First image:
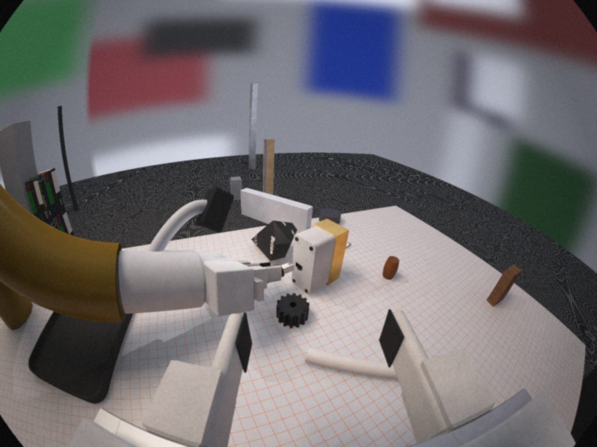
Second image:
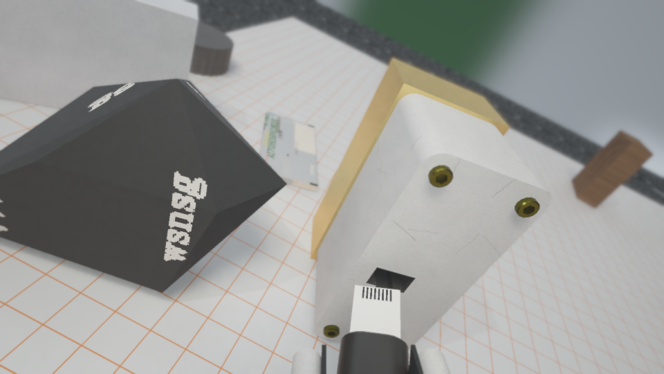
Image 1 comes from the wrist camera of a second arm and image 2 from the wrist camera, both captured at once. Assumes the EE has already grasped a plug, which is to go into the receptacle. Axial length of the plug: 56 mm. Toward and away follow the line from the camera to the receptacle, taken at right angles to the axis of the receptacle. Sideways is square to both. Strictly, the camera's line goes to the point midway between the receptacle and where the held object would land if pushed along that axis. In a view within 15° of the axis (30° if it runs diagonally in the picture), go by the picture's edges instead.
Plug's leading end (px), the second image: (376, 294)
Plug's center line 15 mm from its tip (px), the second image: (373, 348)
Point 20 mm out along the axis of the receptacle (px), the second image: (401, 347)
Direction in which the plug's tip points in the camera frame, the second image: [0.14, -0.59, 0.79]
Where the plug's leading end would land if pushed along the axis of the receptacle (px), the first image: (296, 263)
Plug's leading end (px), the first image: (291, 265)
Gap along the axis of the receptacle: 6.9 mm
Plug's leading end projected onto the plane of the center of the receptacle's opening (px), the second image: (373, 274)
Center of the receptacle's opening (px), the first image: (298, 266)
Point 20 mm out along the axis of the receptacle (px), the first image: (286, 272)
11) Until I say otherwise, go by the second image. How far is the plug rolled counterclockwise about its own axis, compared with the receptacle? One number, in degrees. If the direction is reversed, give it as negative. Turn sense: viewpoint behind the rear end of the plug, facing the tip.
22.0
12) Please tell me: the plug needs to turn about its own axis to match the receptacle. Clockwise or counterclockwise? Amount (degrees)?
Clockwise, 22.0 degrees
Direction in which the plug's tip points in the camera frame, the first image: [0.83, -0.27, 0.49]
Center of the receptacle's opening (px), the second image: (390, 280)
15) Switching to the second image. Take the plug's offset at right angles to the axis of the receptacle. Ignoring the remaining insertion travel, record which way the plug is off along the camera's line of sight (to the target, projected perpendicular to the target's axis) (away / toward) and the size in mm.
Toward, 3.5 mm
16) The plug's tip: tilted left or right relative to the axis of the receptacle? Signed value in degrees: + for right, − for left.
8.0
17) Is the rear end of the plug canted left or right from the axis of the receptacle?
Left
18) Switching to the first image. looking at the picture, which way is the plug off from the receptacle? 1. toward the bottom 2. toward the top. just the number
2
